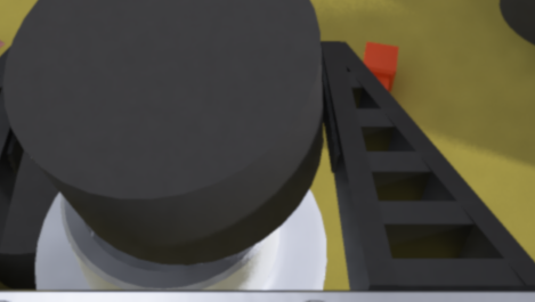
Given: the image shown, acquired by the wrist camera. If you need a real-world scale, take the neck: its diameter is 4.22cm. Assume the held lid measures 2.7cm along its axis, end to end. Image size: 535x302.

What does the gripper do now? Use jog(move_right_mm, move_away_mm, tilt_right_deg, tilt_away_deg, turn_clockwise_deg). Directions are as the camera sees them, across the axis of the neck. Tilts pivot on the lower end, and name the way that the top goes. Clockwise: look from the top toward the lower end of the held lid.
jog(-5.1, -1.9, 7, 6, 0)
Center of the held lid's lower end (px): (190, 132)
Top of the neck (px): (170, 183)
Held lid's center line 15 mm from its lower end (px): (174, 88)
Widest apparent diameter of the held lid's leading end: 265 px
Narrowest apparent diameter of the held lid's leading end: 231 px
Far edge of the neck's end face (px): (159, 101)
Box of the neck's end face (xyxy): [64, 100, 276, 287]
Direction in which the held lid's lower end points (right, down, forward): [0.15, 0.60, 0.79]
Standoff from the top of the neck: 12 mm
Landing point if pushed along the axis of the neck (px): (195, 170)
